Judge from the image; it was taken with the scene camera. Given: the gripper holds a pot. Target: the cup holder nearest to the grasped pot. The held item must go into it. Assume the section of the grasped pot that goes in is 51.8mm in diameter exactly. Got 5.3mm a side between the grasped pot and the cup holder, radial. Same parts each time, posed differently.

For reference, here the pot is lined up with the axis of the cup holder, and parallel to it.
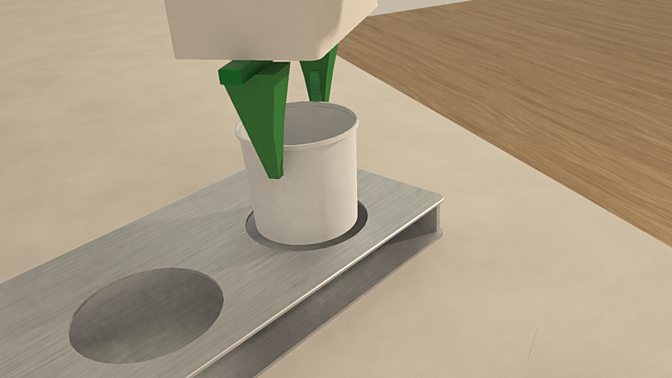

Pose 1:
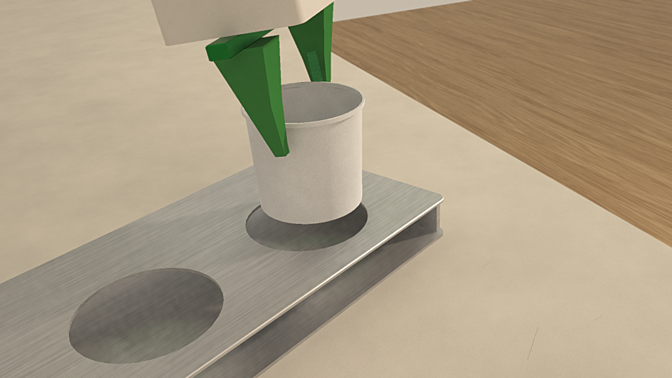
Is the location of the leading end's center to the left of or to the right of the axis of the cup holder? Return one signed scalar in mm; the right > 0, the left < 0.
+3.4

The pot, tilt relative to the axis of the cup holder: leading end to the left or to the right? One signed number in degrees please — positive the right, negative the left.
0

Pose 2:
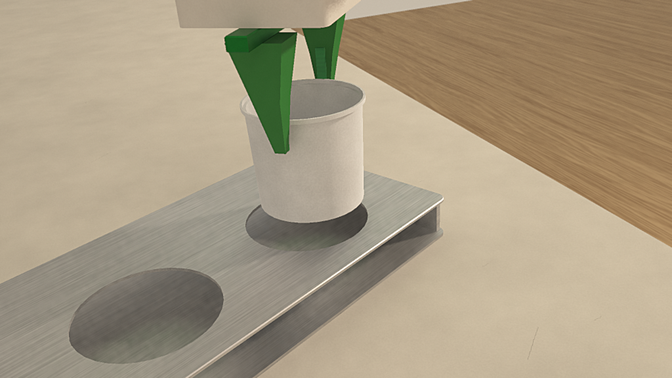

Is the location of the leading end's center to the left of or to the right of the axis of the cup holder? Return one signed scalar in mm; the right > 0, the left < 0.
+3.9

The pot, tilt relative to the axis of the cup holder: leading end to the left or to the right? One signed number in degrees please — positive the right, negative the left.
0

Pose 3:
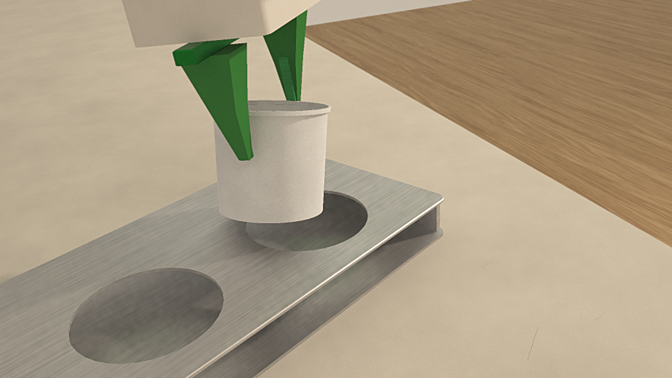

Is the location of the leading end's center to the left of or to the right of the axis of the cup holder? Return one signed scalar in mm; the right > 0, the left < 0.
-17.2

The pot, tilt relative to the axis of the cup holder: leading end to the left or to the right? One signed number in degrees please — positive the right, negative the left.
-6

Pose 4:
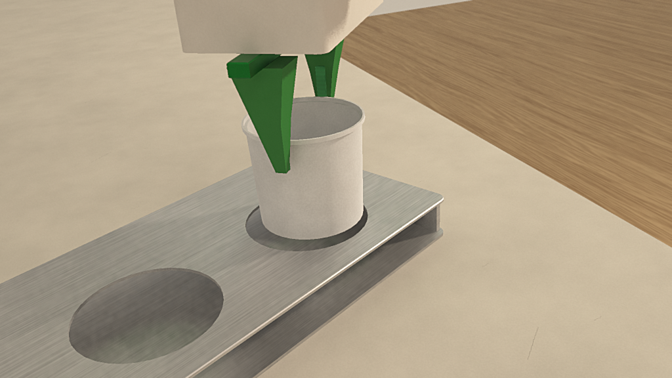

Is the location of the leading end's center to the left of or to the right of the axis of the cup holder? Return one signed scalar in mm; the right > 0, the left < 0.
+3.2

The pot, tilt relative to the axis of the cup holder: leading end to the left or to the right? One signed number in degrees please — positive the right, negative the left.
0

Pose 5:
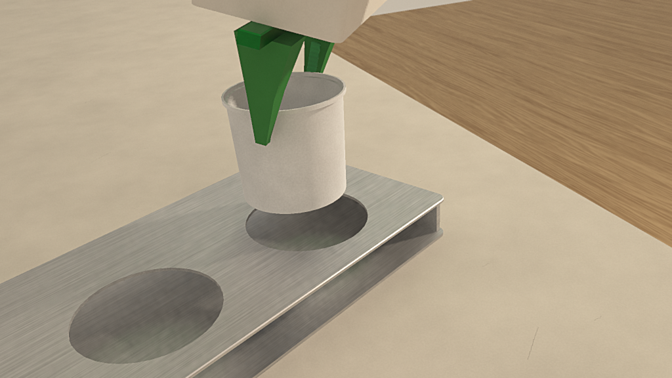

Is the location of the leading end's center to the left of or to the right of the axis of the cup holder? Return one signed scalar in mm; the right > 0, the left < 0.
-4.2

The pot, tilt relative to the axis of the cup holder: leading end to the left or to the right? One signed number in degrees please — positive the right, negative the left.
0

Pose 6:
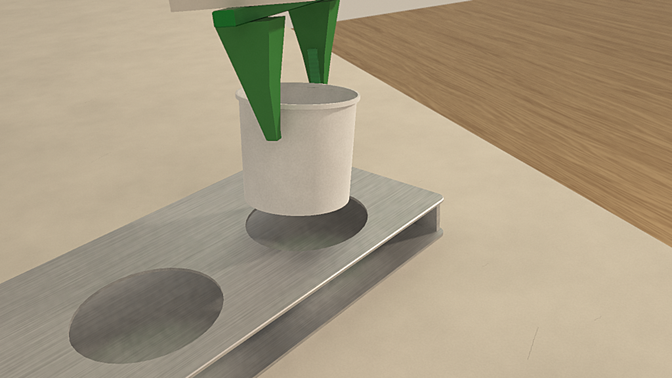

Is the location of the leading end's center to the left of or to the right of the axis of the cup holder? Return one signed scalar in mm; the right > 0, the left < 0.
-3.7

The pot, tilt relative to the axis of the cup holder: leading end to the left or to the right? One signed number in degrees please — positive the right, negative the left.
-6

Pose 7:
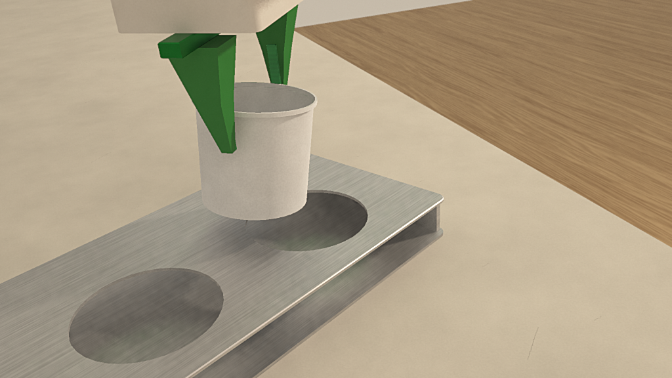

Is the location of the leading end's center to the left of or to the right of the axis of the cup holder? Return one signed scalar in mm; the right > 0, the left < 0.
-24.7

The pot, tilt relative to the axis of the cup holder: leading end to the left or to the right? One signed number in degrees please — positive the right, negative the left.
-7
